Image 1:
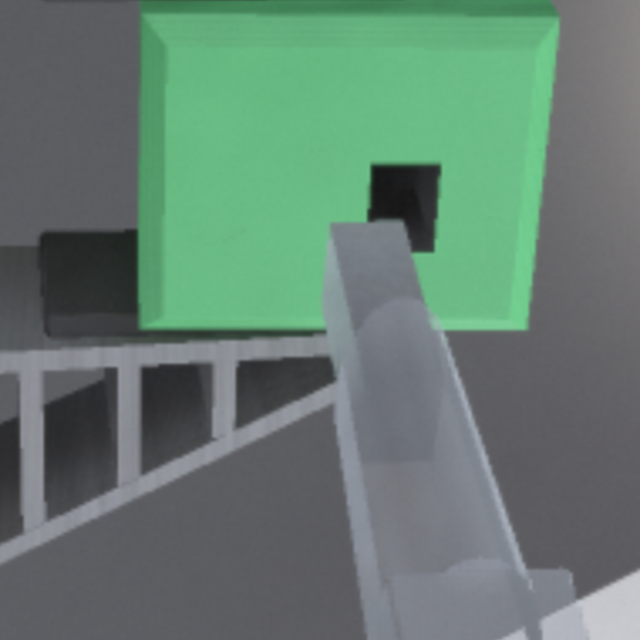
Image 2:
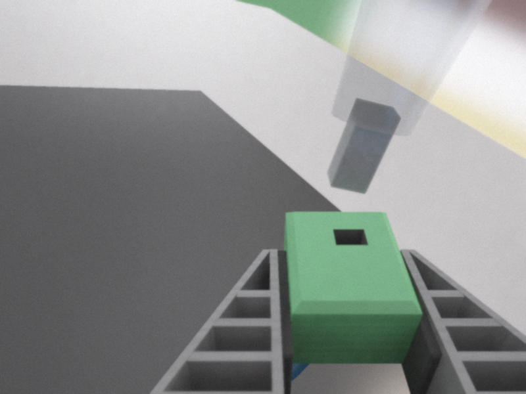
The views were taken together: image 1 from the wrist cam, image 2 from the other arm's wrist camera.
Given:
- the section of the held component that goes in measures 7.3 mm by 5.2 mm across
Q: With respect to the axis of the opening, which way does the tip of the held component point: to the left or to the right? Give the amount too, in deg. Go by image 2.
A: 12° left
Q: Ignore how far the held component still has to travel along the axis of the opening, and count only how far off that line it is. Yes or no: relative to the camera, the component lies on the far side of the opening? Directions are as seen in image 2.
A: No
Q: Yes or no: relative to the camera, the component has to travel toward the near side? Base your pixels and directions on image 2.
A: No
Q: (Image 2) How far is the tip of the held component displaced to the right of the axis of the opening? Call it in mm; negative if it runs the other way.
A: -3
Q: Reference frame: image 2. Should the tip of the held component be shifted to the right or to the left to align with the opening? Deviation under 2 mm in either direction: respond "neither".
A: Right
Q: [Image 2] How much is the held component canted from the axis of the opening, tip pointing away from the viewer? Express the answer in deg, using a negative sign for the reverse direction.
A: -8
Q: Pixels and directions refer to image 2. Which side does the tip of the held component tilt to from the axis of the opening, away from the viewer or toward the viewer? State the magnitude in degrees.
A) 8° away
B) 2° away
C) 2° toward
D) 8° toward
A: D
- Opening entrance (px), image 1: (402, 208)
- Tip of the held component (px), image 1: (360, 261)
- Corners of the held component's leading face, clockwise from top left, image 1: (328, 220), (402, 218), (392, 300), (320, 302)
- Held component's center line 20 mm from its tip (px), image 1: (407, 460)
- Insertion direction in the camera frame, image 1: [-0.02, -0.49, 0.87]
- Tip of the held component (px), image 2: (345, 183)
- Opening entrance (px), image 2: (350, 236)
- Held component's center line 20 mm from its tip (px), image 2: (386, 89)
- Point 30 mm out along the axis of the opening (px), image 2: (370, 125)
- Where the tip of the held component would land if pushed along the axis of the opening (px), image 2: (334, 253)
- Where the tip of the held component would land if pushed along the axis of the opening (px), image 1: (336, 154)
